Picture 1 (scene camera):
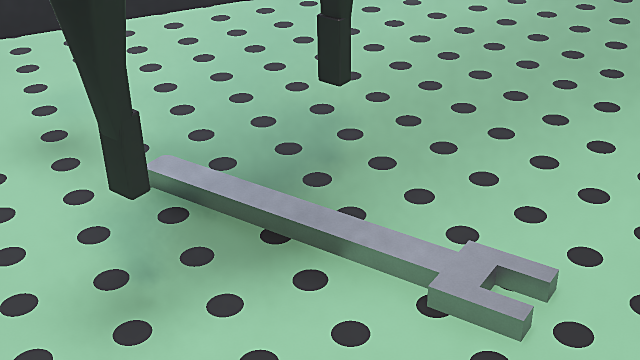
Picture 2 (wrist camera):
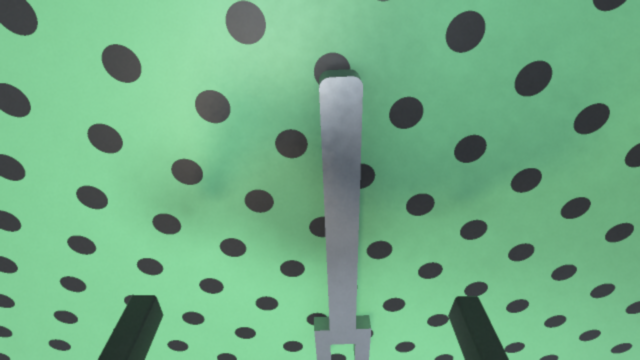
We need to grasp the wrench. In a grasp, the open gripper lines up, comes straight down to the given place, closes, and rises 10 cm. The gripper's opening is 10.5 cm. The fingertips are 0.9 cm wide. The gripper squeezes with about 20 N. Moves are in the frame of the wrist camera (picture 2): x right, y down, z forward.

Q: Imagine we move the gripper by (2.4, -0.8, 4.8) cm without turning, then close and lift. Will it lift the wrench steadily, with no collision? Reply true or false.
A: true

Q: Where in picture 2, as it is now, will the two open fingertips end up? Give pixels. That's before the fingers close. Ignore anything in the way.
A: (254, 253) and (460, 254)

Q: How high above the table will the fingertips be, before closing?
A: 0.6 cm
